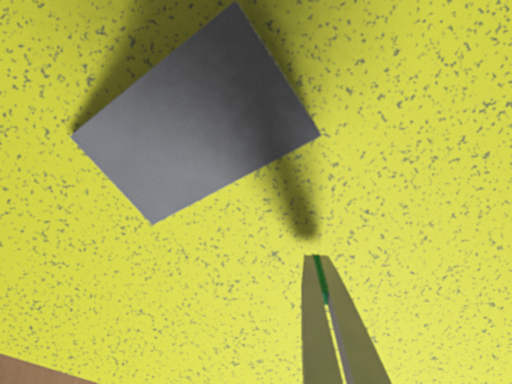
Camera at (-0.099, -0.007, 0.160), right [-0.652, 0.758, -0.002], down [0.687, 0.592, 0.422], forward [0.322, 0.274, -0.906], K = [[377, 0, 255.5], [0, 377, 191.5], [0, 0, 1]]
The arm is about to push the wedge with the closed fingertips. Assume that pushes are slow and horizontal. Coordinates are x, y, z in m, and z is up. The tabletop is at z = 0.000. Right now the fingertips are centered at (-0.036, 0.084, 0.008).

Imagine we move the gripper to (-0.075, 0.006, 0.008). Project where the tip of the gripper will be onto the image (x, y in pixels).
(241, 90)

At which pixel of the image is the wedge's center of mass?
(210, 115)

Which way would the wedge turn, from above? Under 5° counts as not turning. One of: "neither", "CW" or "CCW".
CCW

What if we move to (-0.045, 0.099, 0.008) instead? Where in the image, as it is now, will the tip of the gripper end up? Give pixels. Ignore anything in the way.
(349, 265)

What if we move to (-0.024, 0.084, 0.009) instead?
(297, 276)

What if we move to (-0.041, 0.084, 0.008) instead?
(322, 252)
